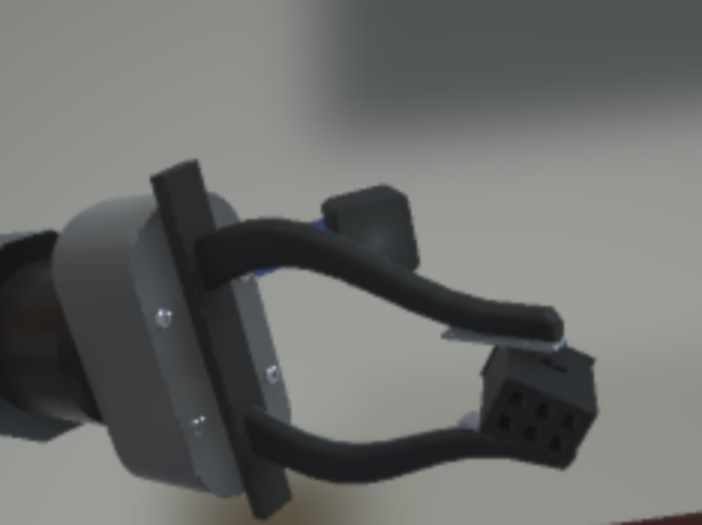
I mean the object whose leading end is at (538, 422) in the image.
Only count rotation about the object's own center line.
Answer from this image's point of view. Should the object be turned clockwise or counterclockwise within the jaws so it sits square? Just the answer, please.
Counterclockwise
